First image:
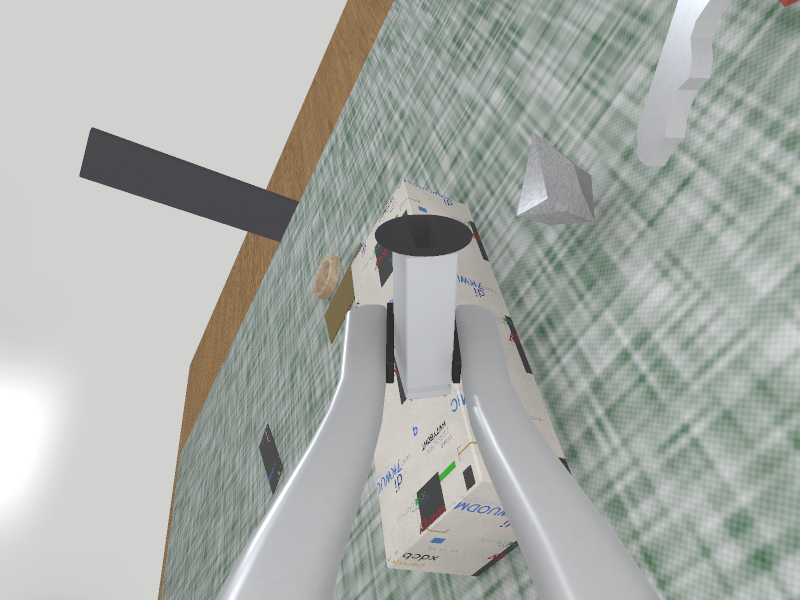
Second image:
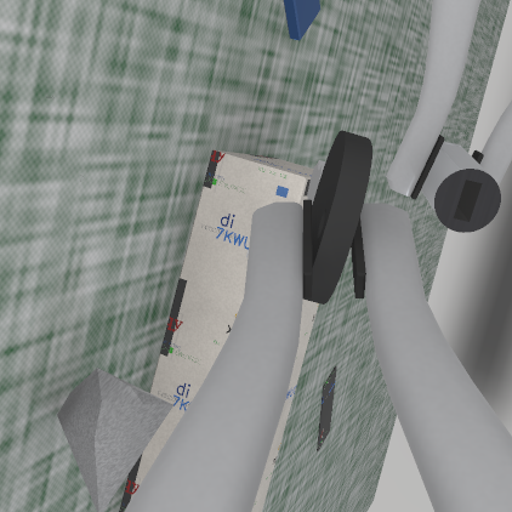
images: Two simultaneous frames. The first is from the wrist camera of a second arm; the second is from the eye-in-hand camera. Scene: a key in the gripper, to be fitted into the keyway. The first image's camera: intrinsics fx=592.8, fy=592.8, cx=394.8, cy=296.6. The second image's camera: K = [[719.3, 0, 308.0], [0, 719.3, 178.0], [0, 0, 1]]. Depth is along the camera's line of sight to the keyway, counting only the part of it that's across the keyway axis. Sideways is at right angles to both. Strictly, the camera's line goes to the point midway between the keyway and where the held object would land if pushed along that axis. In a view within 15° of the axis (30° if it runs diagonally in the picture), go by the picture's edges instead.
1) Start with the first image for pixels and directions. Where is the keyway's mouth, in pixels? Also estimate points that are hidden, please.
x=423, y=234
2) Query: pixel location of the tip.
x=651, y=162
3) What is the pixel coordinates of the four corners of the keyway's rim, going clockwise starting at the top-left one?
x=405, y=222, x=429, y=221, x=442, y=246, x=417, y=248
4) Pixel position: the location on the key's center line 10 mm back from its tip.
x=676, y=89
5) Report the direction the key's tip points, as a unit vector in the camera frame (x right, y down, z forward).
[-0.06, 0.79, 0.61]
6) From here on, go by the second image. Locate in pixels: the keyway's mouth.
x=467, y=201
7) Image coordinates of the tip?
x=319, y=174
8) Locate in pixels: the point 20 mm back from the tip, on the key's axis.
x=326, y=196
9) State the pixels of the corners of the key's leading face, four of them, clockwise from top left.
x=314, y=166, x=328, y=170, x=324, y=182, x=310, y=178
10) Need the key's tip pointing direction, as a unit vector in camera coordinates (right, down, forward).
[-0.04, -0.18, 0.98]
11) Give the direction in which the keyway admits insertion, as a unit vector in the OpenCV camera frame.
[-0.06, -0.30, 0.95]
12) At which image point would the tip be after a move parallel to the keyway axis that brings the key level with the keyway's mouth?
x=316, y=161
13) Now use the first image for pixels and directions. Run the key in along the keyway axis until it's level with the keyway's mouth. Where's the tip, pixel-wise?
x=638, y=219
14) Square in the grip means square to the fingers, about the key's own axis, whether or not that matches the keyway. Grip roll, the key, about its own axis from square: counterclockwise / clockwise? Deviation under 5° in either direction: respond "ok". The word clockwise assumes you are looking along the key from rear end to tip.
Clockwise
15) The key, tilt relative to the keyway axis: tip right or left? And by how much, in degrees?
5° left
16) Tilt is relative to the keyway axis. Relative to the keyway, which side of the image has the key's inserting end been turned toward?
Left
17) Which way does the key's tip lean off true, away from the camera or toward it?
Away
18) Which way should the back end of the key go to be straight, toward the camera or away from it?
Away from the camera, by 5°.
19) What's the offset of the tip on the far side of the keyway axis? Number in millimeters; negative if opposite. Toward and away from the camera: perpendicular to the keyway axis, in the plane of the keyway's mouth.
11.8
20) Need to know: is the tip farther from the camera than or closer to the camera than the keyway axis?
Farther
